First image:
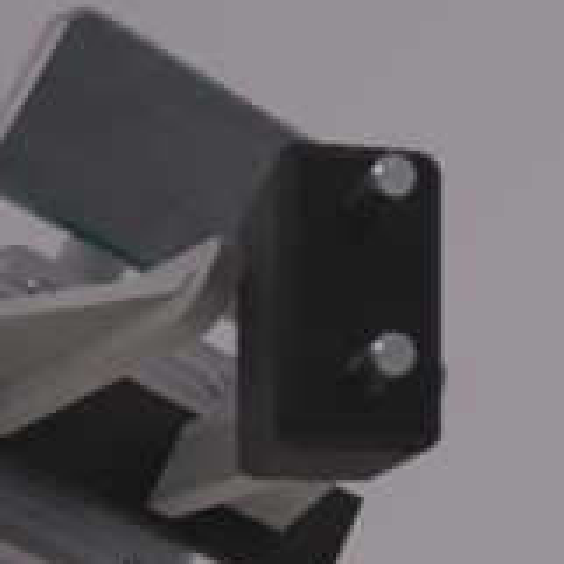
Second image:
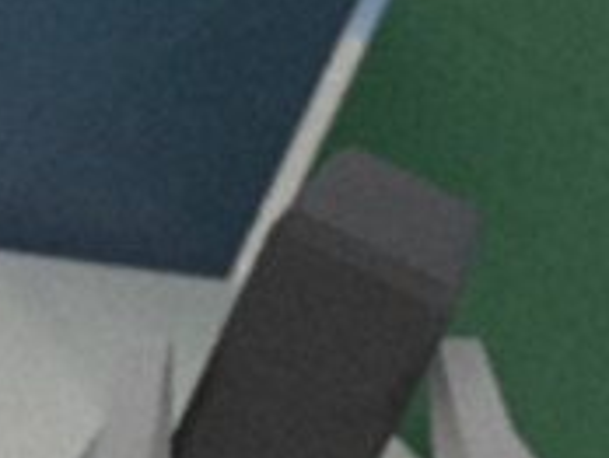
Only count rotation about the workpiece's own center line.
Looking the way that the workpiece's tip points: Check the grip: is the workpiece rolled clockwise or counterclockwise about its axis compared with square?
clockwise
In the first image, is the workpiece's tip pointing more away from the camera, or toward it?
toward
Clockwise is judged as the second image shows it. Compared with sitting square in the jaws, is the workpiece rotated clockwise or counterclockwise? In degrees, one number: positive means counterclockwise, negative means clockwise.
-25
